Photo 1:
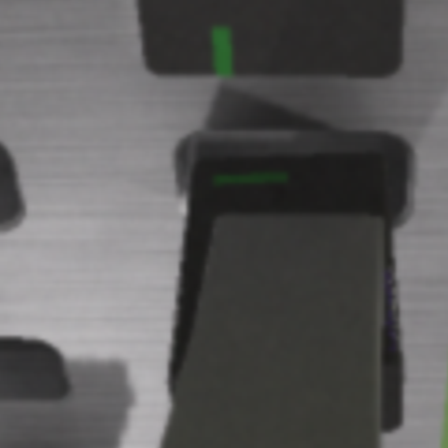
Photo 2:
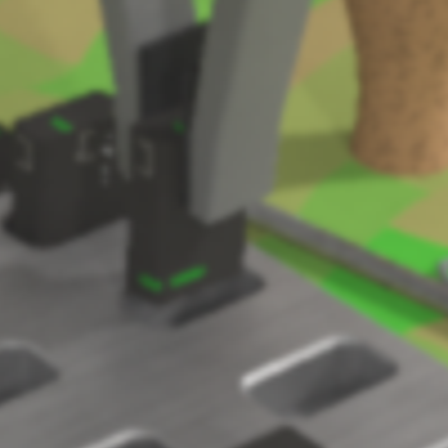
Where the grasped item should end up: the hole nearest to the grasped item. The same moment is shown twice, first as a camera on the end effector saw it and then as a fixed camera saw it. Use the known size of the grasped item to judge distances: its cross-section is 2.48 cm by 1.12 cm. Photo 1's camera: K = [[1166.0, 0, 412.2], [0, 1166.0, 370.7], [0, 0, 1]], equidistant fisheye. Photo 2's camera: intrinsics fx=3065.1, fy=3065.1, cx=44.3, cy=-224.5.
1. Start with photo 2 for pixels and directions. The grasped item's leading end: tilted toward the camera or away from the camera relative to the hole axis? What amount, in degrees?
3° toward
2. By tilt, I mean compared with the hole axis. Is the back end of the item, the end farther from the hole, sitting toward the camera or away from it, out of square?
Away from it
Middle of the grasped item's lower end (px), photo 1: (290, 189)
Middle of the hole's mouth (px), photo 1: (295, 183)
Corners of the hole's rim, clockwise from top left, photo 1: (177, 134), (410, 136), (405, 229), (188, 227)
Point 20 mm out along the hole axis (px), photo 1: (286, 291)
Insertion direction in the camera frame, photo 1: [-0.02, -0.76, 0.65]
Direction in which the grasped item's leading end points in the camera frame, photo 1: [-0.06, -0.74, 0.67]
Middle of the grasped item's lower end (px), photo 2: (185, 279)
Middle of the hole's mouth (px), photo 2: (189, 291)
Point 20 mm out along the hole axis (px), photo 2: (192, 206)
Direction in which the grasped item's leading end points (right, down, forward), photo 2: [-0.02, 0.94, 0.33]
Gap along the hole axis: 2.5 mm
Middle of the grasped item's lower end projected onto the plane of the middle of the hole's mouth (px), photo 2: (184, 290)
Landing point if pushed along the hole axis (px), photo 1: (291, 176)
